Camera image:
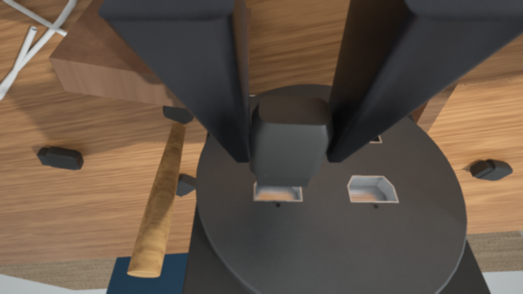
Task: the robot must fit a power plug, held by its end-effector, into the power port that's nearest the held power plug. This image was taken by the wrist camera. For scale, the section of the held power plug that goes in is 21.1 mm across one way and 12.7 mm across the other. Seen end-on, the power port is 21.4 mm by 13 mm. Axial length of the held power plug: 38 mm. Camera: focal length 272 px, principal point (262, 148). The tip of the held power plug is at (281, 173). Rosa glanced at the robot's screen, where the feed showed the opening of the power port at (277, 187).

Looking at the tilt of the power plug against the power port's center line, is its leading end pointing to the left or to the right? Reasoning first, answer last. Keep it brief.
Leading end at (281, 173)
30 mm back along its center line: (291, 127)
If it were straight, that would be at (288, 128)
The difference has a component of 2.6 px to the right
At about 2.93 px/mm, that's 2.6 / 2.93 = 0.9 mm
Its rear end leans asin(0.9 / 30) = 2° that way, so its leading end points to the left
Answer: Left

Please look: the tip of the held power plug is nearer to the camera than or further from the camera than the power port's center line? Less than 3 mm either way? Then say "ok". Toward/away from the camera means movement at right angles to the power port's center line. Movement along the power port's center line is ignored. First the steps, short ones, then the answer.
Leading end at (281, 173), power port at (277, 187)
Gap along the axis ≈ 15.0 mm
Pushed straight in, it lands at (278, 190)
Its miss has a component of 2.5 px nearer to the camera
Scale that way ≈ 1.86 px/mm
Offset = 2.5 / 1.86 = 1.3 mm
Answer: ok

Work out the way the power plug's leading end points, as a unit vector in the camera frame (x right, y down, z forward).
[-0.06, 0.61, 0.79]

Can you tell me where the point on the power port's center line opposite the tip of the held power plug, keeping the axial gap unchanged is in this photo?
(280, 171)

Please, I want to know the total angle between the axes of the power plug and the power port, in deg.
2
